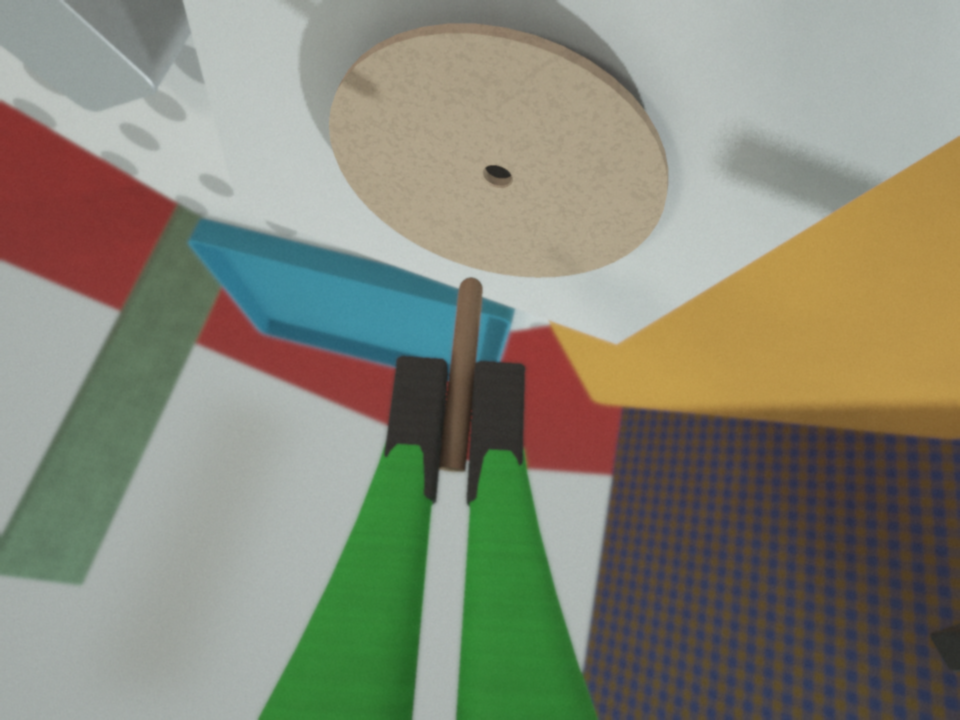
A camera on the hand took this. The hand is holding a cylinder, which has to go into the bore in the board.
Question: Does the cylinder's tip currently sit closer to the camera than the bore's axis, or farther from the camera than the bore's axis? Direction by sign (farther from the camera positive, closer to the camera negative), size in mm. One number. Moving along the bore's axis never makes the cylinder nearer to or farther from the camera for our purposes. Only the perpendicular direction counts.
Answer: -2.3
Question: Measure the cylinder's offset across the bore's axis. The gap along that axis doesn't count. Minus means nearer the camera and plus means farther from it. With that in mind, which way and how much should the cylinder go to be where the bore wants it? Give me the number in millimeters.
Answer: +2.3 mm
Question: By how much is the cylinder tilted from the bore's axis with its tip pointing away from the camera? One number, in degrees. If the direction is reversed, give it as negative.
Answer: 2
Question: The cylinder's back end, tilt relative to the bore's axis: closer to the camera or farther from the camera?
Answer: closer
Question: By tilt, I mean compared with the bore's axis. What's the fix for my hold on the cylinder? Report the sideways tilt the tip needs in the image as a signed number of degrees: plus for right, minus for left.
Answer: 8°
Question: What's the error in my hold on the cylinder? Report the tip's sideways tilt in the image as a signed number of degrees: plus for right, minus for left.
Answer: -8°
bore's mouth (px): [496, 176]
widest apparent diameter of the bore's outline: 30 px
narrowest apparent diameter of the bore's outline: 20 px
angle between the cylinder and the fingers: 3°
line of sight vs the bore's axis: 51°
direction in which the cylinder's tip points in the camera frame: [0.08, -0.93, 0.36]
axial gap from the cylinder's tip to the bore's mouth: 26.8 mm
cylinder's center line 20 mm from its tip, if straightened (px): [445, 373]
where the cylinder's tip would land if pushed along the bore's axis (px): [502, 170]
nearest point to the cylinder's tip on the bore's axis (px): [466, 283]
